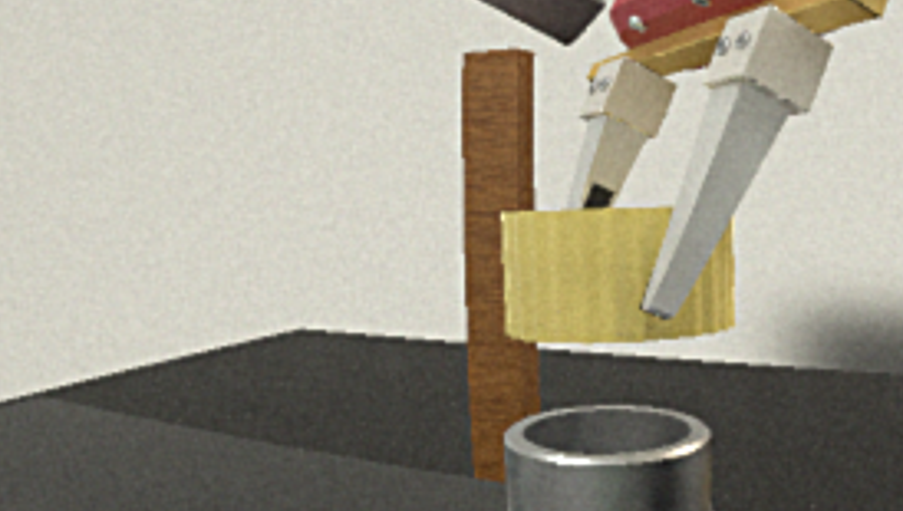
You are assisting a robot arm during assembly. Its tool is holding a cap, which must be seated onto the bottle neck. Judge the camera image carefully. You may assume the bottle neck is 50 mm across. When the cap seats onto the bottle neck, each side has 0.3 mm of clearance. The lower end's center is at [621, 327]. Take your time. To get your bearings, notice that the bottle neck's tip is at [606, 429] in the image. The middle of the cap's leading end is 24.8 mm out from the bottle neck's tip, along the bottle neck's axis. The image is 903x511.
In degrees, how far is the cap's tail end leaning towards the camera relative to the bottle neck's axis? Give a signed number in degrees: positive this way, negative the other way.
-3
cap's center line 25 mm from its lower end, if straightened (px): [620, 222]
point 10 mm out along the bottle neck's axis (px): [605, 389]
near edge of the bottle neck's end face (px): [606, 459]
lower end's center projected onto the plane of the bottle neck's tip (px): [623, 429]

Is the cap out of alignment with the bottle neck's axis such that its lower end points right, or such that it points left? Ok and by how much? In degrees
right, 1°
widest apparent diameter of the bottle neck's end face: 198 px
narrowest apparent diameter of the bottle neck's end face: 53 px

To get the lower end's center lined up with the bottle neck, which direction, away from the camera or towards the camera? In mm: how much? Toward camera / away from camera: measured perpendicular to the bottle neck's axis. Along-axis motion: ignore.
Hard to tell from this view: somewhere between 7 mm towards and 6 mm away. I'd look again from closer, or from another side.

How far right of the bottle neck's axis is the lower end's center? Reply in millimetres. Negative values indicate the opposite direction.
4
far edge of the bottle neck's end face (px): [607, 405]
